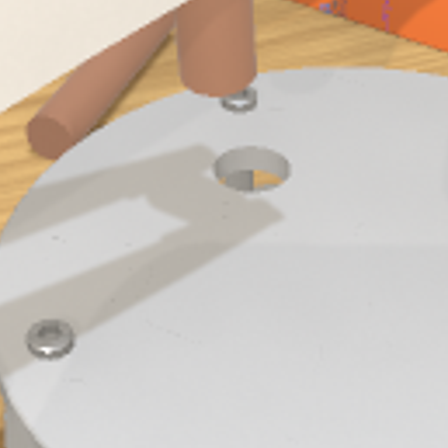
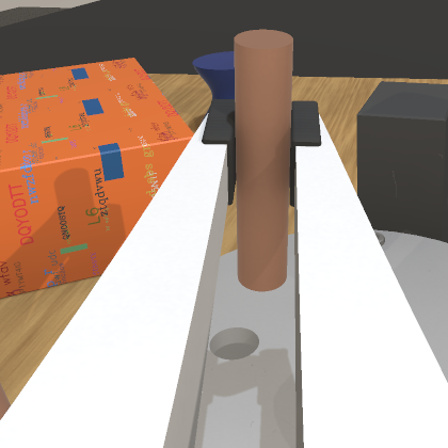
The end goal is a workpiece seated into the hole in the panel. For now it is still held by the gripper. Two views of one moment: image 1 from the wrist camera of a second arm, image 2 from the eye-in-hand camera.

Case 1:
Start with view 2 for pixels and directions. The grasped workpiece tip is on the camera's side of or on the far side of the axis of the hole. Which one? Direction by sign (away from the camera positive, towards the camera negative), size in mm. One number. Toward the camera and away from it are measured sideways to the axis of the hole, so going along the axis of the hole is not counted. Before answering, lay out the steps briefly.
View 2: leading end at (262, 275), hole at (234, 343)
View 1: leading end at (218, 71), hole at (251, 168)
Let g be the gap along the axis, d the offset away from view 2's camera, and s the offset to the right in view 2
s ≈ 7.3 mm
In view 2 it looks 12.7 mm out along the axis: 0.79 g + 0.61 d - 0.02 s = 12.7
In view 1 it looks -4.7 mm across the axis (right is positive): 0.76 d + 0.65 s = -4.7
Solving: g = 25.9 mm, d = -12.4 mm
Answer: -12.4
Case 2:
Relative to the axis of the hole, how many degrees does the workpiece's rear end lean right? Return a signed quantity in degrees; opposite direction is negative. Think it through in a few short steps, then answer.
Leading end at (262, 275)
50 mm back along its center line: (263, 46)
If it were straight, that would be at (246, 37)
The difference has a component of 15.4 px right
At about 5.64 px/mm, that's 15.4 / 5.64 = 2.7 mm
Its rear end leans asin(2.7 / 50) = 3° that way, so its leading end points left
Answer: 3
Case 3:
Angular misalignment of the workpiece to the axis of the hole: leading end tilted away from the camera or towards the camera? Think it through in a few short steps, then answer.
If it were straight, the workpiece would be seen about 58° from end-on
It's seen about 51° from end-on
Its rear end leans 58 - 51 = 7° towards the camera, so its leading end points away from the camera
Answer: away
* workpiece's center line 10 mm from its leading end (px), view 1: (213, 10)
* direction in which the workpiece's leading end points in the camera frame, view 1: [0.09, 0.79, 0.61]
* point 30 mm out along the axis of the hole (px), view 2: (224, 231)
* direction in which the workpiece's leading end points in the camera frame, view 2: [-0.02, 0.89, 0.45]
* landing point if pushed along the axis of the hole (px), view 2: (269, 376)
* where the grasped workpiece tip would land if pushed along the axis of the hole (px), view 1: (218, 224)
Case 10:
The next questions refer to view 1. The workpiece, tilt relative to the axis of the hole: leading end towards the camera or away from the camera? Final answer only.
away
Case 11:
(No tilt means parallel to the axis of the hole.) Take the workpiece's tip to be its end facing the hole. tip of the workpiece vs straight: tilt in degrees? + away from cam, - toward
+7°
